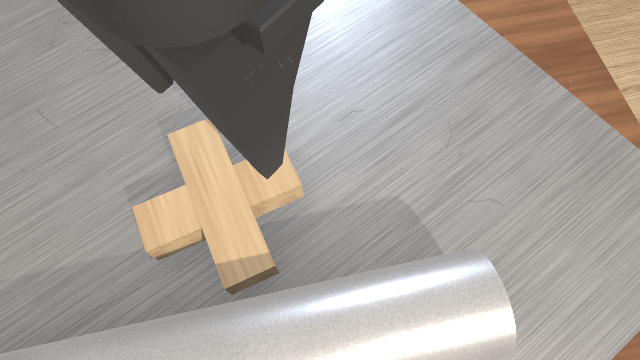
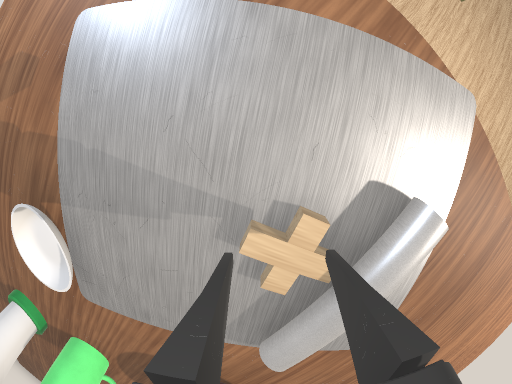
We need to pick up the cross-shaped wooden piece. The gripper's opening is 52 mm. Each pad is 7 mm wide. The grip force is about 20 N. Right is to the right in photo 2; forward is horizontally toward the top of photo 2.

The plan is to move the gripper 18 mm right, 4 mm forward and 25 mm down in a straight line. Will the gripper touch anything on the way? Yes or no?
Yes
